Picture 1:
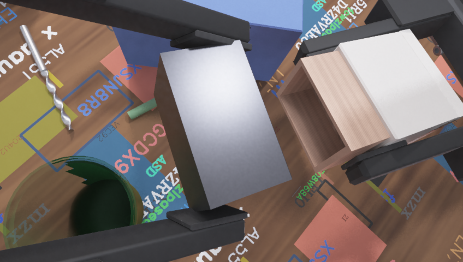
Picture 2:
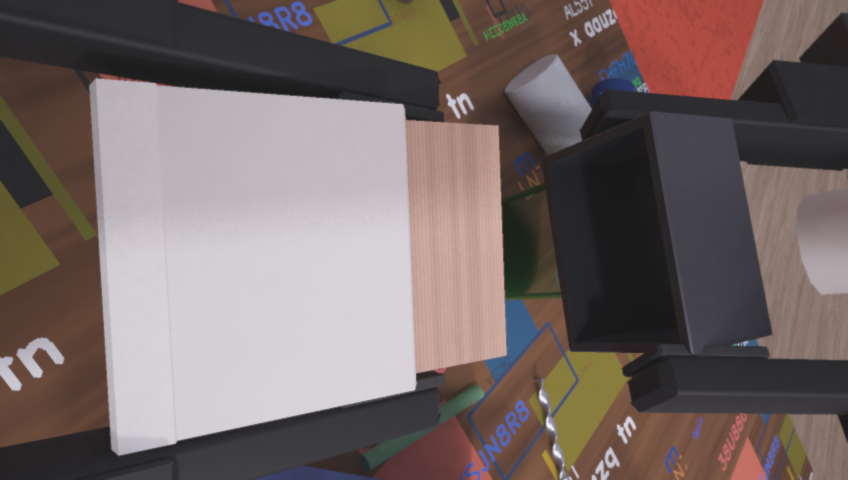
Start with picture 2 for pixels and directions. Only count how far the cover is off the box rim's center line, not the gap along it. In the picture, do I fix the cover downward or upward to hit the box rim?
Fix it upward in the picture.

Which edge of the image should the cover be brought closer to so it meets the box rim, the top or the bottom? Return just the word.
top

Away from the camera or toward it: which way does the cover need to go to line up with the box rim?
away

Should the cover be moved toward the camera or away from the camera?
away from the camera
